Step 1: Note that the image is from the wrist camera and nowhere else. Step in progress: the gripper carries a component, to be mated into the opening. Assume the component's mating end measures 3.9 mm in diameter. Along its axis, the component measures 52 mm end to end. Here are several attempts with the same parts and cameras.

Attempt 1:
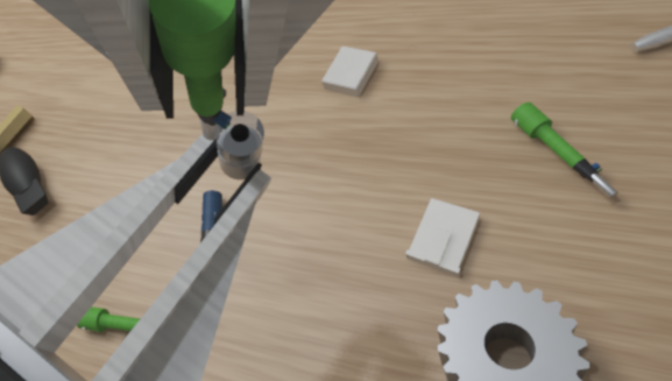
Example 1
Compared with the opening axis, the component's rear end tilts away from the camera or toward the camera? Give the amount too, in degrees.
0 degrees

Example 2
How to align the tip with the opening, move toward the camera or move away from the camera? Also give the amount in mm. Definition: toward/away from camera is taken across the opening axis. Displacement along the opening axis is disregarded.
2.9 mm away

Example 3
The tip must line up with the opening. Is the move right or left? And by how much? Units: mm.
6.6 mm right
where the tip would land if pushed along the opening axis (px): (213, 146)
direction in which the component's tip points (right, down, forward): [0.02, 0.30, 0.95]

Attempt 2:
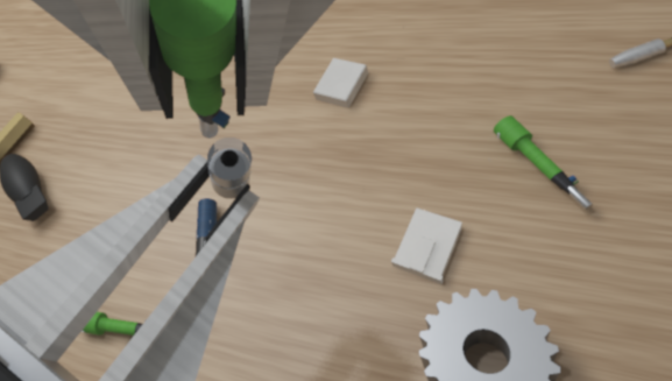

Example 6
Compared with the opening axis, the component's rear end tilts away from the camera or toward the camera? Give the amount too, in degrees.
1 degree toward

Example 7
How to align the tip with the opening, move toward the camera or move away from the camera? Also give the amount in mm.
0.5 mm toward

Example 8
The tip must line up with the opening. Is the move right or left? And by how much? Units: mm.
4.1 mm right
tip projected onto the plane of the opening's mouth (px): (213, 157)
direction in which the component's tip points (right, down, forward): [0.01, 0.28, 0.96]

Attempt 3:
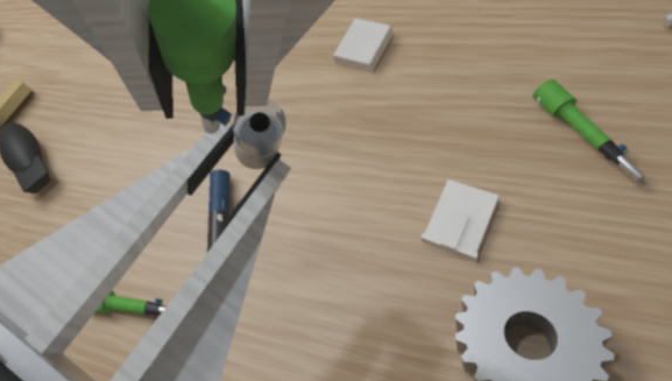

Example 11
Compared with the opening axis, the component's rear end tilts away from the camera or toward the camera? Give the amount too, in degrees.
0 degrees

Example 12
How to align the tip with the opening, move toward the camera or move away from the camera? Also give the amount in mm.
0.6 mm away

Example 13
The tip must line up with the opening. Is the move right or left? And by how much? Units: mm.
10.6 mm right
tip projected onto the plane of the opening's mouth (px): (211, 125)
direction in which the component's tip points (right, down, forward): [0.02, 0.25, 0.97]

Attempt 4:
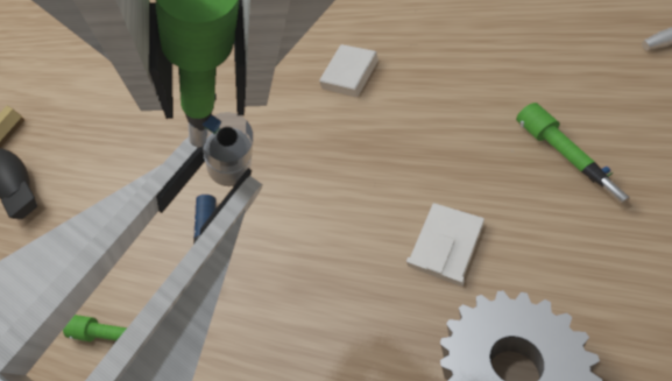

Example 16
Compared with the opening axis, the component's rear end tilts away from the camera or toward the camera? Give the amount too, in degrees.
3 degrees away

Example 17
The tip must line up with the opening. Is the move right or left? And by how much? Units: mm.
6.4 mm right
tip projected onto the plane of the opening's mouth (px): (197, 139)
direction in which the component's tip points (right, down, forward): [-0.05, 0.36, 0.93]

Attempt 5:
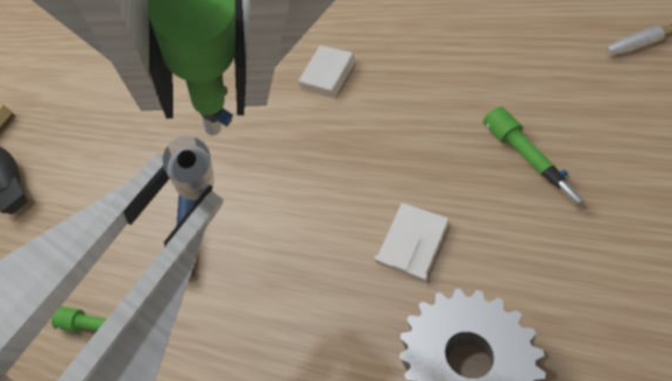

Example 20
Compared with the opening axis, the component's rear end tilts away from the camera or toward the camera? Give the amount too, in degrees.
0 degrees

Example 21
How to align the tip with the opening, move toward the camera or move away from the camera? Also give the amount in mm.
2.4 mm toward

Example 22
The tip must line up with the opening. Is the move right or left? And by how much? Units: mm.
7.5 mm left
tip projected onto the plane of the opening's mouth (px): (215, 142)
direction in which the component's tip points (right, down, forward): [0.03, 0.26, 0.96]

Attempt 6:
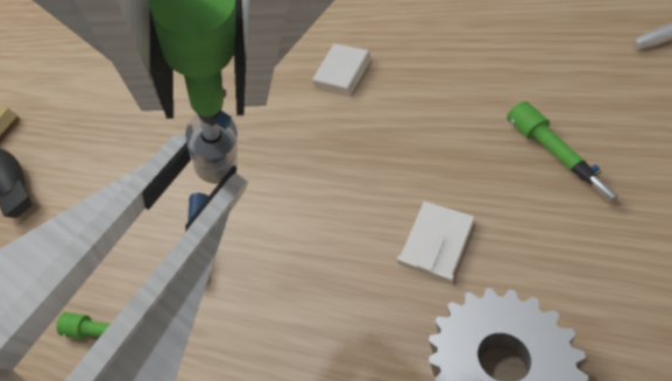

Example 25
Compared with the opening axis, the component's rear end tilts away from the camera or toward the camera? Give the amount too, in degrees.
0 degrees

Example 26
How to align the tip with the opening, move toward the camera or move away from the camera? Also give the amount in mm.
0.0 mm

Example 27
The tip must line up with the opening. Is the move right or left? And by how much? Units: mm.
0.0 mm
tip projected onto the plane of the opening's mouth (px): (211, 133)
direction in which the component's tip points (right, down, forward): [0.02, 0.30, 0.95]

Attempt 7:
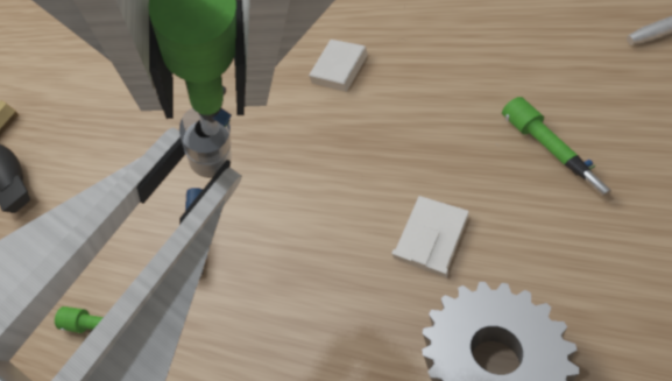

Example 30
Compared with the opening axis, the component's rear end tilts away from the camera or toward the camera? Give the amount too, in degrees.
2 degrees toward

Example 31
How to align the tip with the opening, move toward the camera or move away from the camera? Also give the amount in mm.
0.7 mm away

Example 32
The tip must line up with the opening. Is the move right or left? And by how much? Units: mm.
1.4 mm left
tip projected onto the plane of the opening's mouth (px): (211, 130)
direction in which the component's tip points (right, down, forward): [0.02, 0.26, 0.97]

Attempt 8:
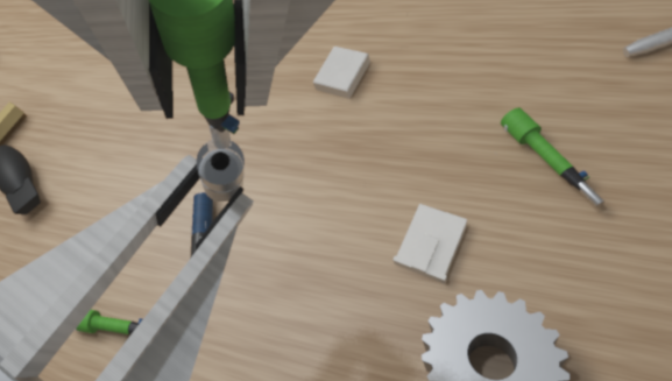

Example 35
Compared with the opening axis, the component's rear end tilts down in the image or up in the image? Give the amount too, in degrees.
7 degrees up

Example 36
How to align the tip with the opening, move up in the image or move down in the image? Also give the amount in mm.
1.4 mm down

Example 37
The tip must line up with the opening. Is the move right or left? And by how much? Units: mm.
0.7 mm left
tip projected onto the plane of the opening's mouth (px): (223, 155)
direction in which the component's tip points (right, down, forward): [0.08, 0.38, 0.92]
